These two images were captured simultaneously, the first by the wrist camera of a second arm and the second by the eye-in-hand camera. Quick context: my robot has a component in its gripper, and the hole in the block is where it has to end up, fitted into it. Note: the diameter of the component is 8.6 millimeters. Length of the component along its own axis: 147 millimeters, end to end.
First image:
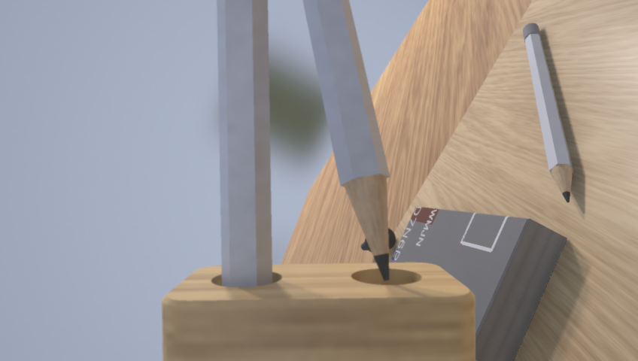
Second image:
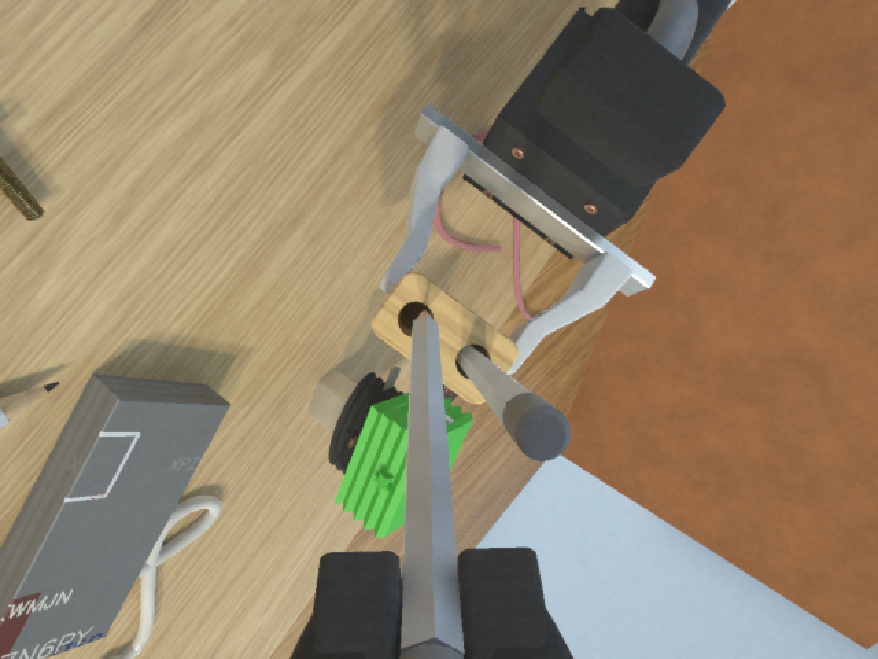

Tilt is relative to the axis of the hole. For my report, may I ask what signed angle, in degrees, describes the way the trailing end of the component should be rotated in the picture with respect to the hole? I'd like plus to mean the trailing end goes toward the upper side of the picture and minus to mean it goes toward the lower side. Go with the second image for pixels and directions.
+17.4°

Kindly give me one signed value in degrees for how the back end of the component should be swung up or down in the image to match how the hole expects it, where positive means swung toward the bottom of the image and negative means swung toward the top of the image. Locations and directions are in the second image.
-17.4°

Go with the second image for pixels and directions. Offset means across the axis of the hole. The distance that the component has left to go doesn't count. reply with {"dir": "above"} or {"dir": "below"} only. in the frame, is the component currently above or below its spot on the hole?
{"dir": "above"}

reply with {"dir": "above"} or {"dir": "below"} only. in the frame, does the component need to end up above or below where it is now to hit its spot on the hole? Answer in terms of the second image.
{"dir": "below"}

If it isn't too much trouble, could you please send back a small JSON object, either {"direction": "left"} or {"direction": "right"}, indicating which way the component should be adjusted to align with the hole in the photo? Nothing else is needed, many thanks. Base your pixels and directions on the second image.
{"direction": "left"}
